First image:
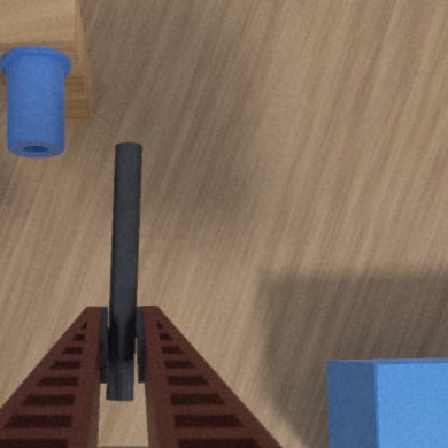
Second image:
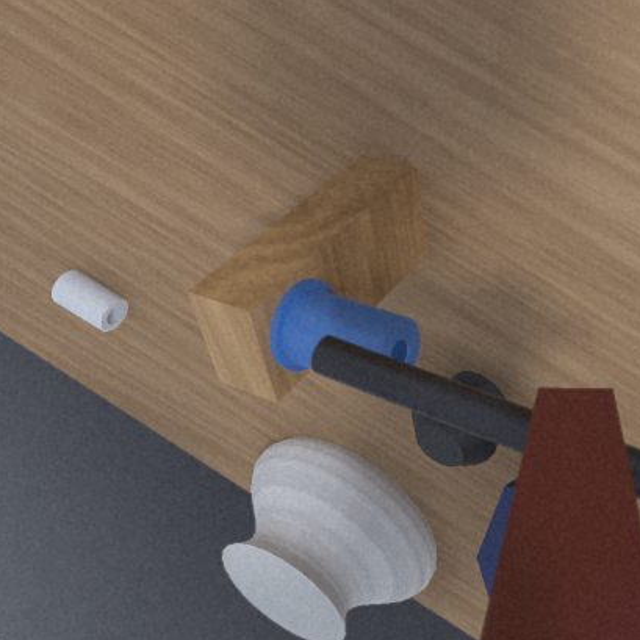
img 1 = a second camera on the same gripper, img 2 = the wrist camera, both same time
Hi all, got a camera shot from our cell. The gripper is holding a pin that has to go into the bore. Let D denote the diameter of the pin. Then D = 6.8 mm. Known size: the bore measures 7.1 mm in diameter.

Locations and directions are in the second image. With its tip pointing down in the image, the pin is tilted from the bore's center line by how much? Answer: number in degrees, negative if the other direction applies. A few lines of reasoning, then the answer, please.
Tip at (324, 354)
30 mm back along its center line: (482, 414)
If it were straight, that would be at (482, 408)
The difference has a component of 5.7 px down in the image
At about 6.49 px/mm, that's 5.7 / 6.49 = 0.9 mm
Its back end leans asin(0.9 / 30) = 2° that way, so its tip points up in the image
=> -2

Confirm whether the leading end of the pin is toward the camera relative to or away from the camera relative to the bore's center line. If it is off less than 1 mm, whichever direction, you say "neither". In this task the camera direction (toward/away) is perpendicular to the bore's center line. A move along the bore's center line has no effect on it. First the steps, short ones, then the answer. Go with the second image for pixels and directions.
The second image: tip at (324, 354), bore at (399, 356)
The first image: tip at (128, 146), bore at (36, 149)
Let g be the gap along the axis, d the offset away from the second image's camera, and s the offset downward in the second image
s ≈ 4.1 mm
In the second image it looks -11.7 mm out along the axis: 0.87 g + 0.49 d - 0.01 s = -11.7
In the first image it looks 22.7 mm across the axis (right is positive): -0.64 d - 0.77 s = 22.7
Solving: g = 9.4 mm, d = -40.4 mm
=> toward

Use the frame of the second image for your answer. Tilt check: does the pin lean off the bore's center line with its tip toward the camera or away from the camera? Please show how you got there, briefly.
If it were straight, the pin would be seen about 56° from end-on
It's seen about 58° from end-on
Its back end leans 58 - 56 = 2° away from the camera, so its tip points toward the camera
=> toward
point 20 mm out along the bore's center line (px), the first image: (36, 217)
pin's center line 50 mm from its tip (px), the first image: (121, 349)
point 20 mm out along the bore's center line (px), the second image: (481, 383)
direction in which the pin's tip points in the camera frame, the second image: [-0.90, -0.31, 0.31]
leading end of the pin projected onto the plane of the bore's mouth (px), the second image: (280, 339)
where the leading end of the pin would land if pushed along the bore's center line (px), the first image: (128, 109)
